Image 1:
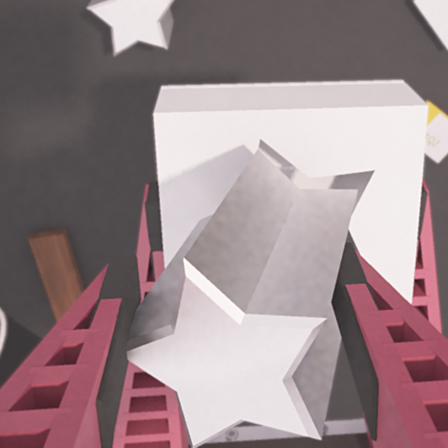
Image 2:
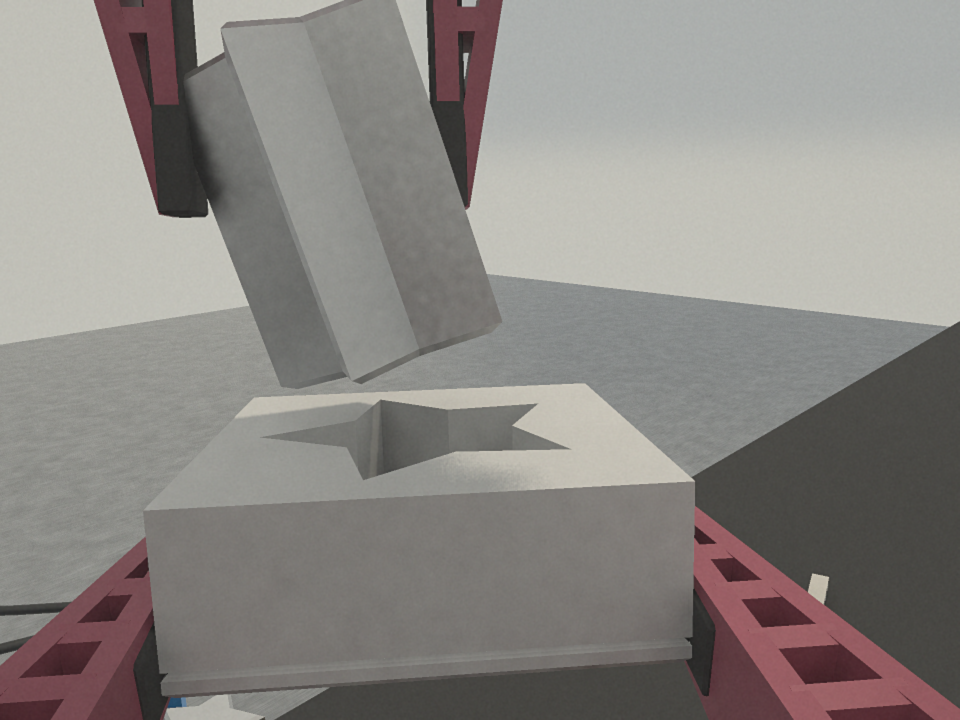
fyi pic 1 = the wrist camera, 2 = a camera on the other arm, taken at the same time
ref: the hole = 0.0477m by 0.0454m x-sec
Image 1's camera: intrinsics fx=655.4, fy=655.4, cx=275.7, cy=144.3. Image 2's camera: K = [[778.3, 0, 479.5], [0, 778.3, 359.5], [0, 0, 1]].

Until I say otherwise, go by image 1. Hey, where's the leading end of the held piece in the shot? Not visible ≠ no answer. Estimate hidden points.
(284, 227)

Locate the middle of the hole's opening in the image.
(292, 227)

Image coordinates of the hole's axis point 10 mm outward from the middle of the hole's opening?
(296, 247)

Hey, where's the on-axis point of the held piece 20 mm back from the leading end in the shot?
(265, 272)

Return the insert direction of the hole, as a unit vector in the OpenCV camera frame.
[-0.08, -0.36, 0.93]

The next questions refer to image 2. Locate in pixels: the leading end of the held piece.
(402, 353)

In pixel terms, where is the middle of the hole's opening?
(423, 429)

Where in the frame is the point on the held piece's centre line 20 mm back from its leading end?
(359, 233)

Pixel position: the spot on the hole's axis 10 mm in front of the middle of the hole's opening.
(421, 366)

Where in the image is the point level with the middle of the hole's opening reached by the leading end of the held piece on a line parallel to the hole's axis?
(405, 421)

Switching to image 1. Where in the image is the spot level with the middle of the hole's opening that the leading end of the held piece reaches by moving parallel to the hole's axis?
(280, 205)

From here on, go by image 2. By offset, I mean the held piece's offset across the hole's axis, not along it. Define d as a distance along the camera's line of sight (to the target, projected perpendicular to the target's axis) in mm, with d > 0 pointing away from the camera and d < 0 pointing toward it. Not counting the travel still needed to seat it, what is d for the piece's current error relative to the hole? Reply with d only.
6

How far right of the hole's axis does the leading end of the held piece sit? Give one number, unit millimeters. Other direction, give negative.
-3

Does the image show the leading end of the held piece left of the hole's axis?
Yes

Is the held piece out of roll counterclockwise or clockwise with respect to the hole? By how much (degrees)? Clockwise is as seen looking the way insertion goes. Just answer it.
1° clockwise

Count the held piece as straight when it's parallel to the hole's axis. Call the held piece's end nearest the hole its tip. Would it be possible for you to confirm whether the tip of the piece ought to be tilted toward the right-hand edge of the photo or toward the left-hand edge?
It ought to be tilted toward the left-hand edge.

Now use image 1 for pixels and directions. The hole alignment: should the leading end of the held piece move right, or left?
Right

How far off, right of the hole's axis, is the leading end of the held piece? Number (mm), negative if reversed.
-2
